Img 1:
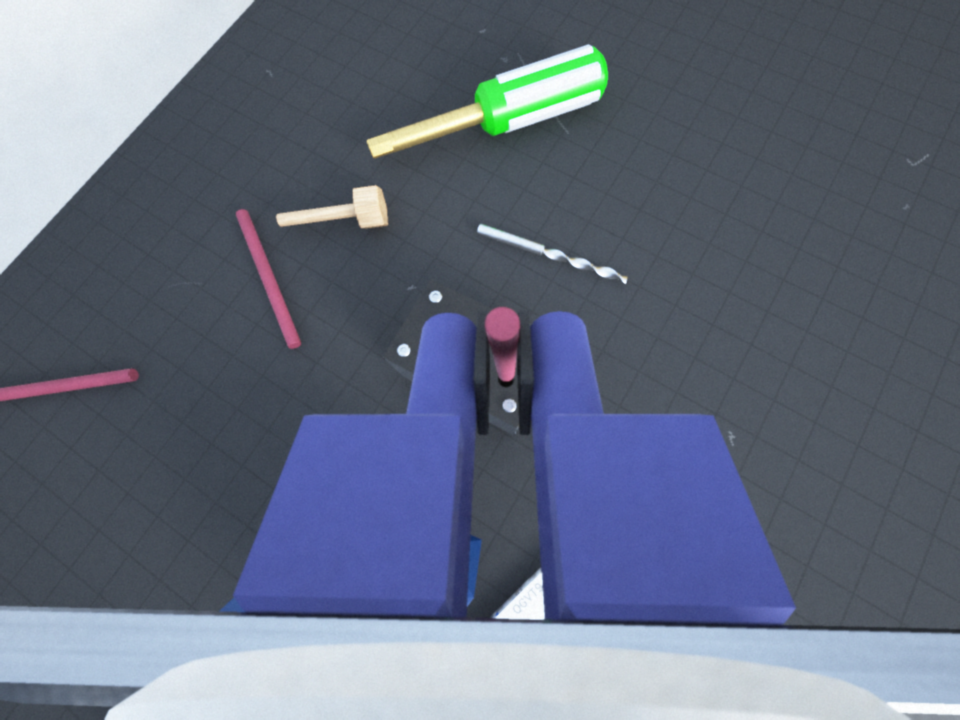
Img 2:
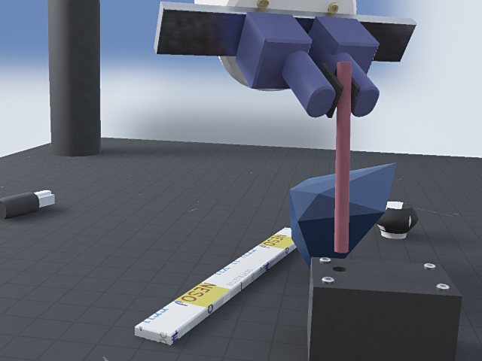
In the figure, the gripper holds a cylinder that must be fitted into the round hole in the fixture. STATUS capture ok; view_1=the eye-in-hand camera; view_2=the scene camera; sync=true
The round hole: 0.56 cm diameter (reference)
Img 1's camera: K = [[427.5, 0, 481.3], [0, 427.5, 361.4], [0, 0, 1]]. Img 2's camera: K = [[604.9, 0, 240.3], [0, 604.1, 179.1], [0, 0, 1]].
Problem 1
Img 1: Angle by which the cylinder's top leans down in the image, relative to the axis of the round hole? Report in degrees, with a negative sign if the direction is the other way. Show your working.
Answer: Tip at (506, 373)
50 mm back along its center line: (504, 347)
If it were straight, that would be at (507, 320)
The difference has a component of 26.2 px down in the image
At about 4.56 px/mm, that's 26.2 / 4.56 = 5.7 mm
Its top leans asin(5.7 / 50) = 7° that way, so its tip points up in the image
Answer: 7
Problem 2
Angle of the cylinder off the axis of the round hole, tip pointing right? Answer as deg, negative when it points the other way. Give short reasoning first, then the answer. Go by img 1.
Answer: Tip at (506, 373)
50 mm back along its center line: (504, 347)
If it were straight, that would be at (507, 320)
The difference has a component of 4.0 px left
At about 4.79 px/mm, that's 4.0 / 4.79 = 0.8 mm
Its top leans asin(0.8 / 50) = 1° that way, so its tip points right
Answer: 1
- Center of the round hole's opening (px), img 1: (506, 379)
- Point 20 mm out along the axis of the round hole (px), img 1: (506, 365)
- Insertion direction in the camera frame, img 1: [0.05, 0.24, 0.97]
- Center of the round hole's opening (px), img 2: (339, 269)
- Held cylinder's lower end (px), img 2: (341, 251)
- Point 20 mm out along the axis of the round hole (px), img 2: (342, 220)
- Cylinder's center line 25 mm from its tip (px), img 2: (342, 188)
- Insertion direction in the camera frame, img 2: [-0.03, 0.98, 0.20]
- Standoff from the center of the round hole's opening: 7.3 mm
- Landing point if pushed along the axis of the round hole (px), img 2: (340, 269)
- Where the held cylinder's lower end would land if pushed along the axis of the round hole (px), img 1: (506, 377)
